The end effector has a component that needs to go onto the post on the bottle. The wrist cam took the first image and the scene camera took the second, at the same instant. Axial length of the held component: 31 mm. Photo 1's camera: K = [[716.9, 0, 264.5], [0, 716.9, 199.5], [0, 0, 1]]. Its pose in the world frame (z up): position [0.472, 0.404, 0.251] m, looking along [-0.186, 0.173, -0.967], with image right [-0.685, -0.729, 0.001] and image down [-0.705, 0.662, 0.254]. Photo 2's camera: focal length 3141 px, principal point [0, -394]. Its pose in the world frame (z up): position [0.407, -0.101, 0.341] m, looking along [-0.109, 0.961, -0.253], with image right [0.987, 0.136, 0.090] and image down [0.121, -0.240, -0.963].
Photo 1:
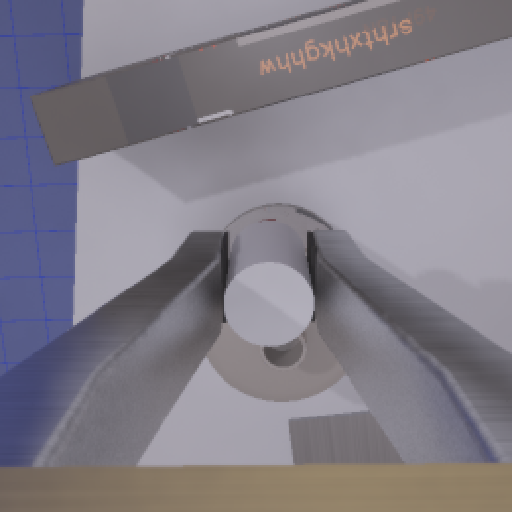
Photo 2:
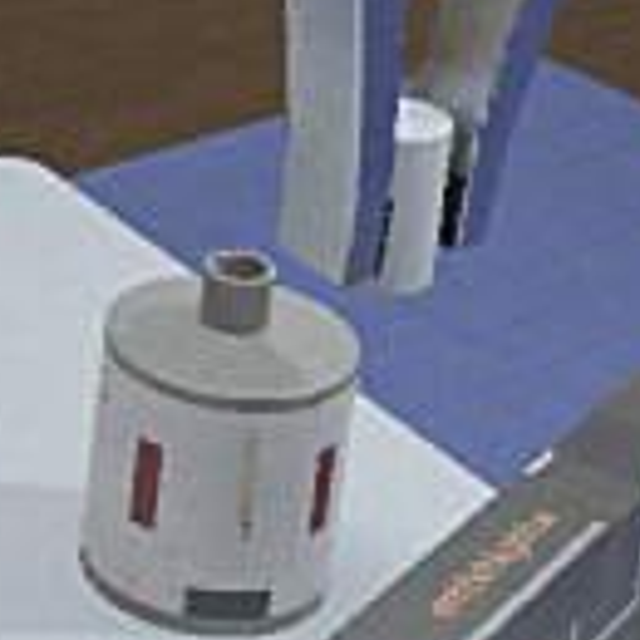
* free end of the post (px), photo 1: [283, 349]
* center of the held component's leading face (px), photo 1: [268, 256]
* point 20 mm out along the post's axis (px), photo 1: [285, 385]
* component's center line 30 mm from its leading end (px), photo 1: [269, 302]
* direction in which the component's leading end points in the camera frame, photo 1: [0.00, -0.25, 0.97]
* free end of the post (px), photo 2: [239, 266]
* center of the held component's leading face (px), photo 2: [380, 271]
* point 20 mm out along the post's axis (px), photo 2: [251, 172]
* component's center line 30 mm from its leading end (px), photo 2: [399, 124]
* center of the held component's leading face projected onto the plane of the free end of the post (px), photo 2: [372, 330]
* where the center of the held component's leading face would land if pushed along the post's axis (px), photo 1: [268, 241]
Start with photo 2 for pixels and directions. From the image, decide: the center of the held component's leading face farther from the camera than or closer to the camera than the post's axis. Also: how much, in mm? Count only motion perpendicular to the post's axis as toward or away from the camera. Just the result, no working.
closer, 18.4 mm
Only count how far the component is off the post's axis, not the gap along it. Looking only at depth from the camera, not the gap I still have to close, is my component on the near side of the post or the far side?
It's on the near side.
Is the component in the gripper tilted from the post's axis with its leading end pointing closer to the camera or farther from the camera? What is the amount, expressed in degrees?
0°
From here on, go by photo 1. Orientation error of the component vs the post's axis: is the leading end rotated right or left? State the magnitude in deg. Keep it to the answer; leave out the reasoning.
0°
